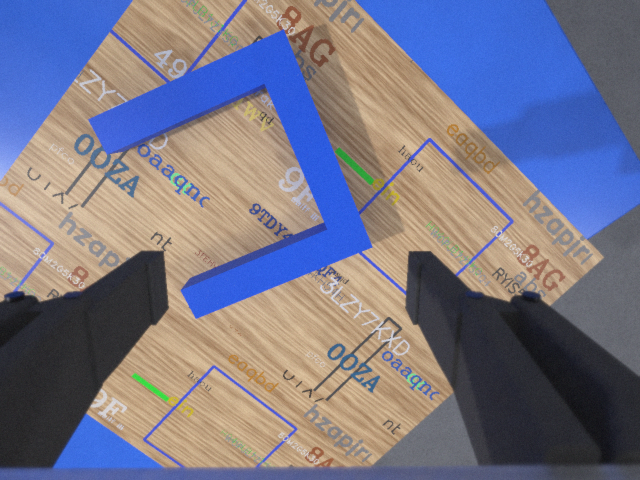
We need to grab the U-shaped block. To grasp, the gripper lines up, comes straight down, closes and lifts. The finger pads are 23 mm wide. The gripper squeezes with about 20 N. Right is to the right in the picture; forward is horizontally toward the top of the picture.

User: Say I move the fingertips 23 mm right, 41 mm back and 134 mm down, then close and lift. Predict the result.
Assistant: A finger hits the U-shaped block on the way in.

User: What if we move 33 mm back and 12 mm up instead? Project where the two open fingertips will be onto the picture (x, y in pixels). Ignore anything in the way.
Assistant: (164, 375) and (408, 375)

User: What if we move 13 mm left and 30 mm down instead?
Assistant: (158, 256) and (363, 256)

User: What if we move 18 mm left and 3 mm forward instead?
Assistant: (118, 273) and (360, 273)

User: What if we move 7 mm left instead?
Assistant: (148, 280) and (388, 280)
